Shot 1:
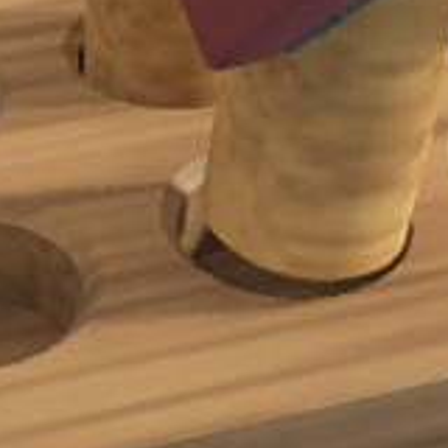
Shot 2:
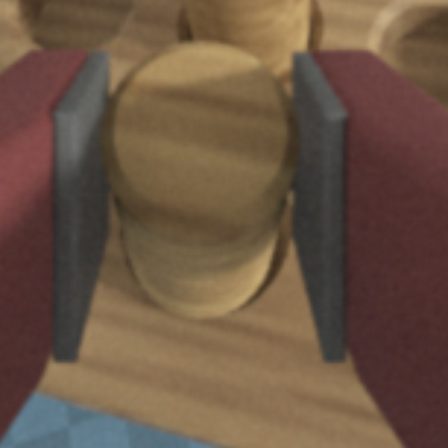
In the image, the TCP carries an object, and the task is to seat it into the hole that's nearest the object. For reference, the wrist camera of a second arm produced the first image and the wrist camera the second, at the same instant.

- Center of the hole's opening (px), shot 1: (285, 215)
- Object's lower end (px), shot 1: (300, 226)
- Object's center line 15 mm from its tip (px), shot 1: (323, 114)
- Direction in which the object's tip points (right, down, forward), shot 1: [-0.10, 0.86, 0.51]
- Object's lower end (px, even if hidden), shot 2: (200, 239)
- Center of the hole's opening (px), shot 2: (205, 218)
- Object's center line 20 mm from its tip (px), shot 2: (200, 202)
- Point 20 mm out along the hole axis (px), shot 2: (192, 178)
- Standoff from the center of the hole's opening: 1.1 mm
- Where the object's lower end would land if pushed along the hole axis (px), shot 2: (200, 241)
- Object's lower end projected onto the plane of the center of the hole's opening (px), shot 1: (299, 234)
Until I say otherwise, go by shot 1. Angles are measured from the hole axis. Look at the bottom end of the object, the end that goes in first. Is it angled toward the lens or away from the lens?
toward
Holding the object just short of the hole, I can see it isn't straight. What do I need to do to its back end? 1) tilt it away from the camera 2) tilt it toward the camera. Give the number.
2
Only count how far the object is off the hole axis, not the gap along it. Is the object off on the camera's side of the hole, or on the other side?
the camera's side
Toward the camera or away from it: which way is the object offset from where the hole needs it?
Toward
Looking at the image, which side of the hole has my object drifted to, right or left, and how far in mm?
Right, 1.7 mm
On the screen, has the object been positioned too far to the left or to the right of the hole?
It has been positioned too far to the right.
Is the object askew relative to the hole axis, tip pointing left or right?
Left
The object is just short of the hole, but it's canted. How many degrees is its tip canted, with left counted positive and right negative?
+4.6°
